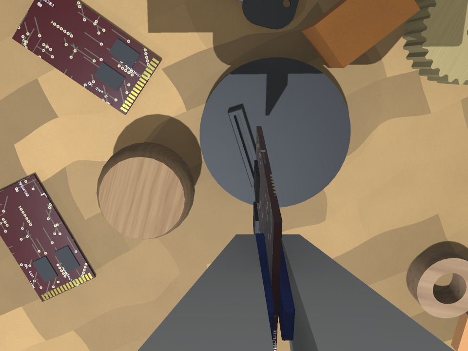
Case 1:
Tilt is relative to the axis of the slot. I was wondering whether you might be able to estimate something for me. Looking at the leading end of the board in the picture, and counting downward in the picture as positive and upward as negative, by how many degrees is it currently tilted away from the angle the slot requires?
-8.4°

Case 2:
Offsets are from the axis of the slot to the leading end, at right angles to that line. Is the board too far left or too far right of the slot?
left

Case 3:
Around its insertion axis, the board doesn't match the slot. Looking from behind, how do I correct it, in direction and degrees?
Counter-clockwise by 17.5°

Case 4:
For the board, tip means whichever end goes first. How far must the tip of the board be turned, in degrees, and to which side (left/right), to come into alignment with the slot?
1.6 degrees, left

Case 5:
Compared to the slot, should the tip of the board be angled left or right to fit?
Left.

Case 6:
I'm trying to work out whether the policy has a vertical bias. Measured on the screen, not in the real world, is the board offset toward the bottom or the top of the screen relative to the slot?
Top

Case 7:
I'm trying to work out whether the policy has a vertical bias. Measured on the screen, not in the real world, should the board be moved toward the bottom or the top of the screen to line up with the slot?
Bottom

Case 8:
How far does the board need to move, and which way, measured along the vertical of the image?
4.8 mm toward the bottom
